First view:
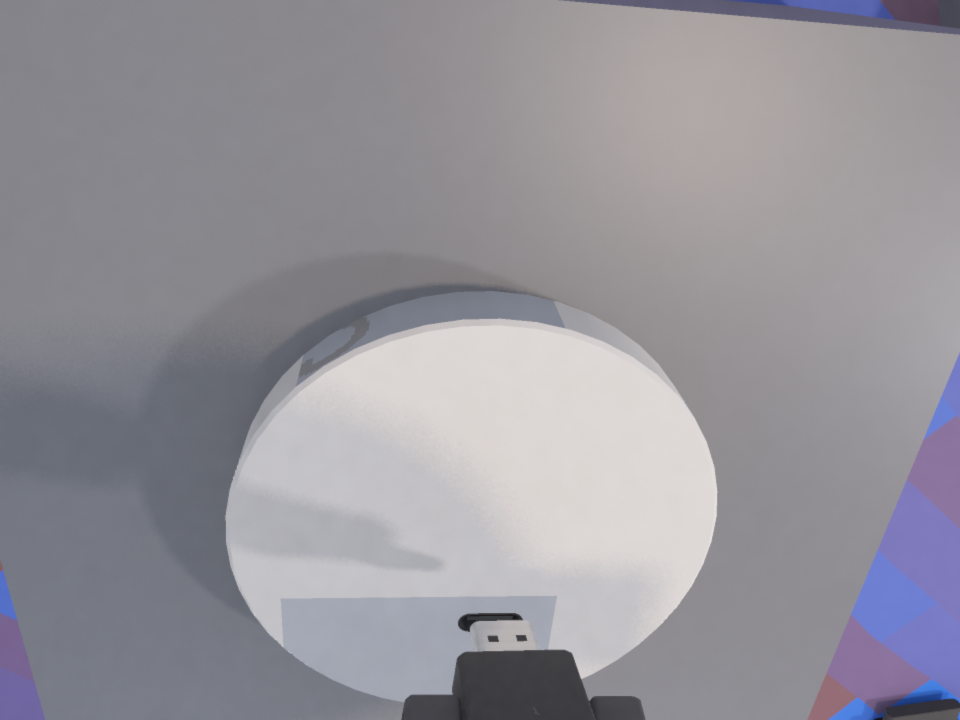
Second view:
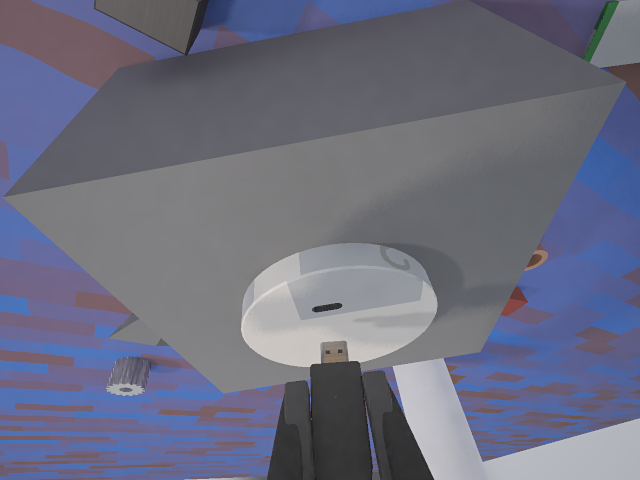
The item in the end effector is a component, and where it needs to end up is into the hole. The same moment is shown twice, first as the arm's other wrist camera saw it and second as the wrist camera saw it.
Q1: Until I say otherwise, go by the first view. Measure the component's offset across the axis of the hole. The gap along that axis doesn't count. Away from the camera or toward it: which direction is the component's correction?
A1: Away from the camera.
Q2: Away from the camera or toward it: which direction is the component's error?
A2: Toward the camera.
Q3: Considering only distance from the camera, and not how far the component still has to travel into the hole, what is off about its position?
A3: It is too close to the camera
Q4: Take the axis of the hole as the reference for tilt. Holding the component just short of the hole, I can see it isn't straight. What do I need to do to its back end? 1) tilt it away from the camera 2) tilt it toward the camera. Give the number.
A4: 1
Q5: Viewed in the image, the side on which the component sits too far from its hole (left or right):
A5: Right
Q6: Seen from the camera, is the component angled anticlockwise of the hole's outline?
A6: No
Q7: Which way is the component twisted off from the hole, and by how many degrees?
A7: Clockwise, 4°
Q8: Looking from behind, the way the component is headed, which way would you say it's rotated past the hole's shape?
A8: Clockwise.
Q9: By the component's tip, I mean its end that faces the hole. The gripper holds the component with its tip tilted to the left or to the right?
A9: The tip is tilted to the left.
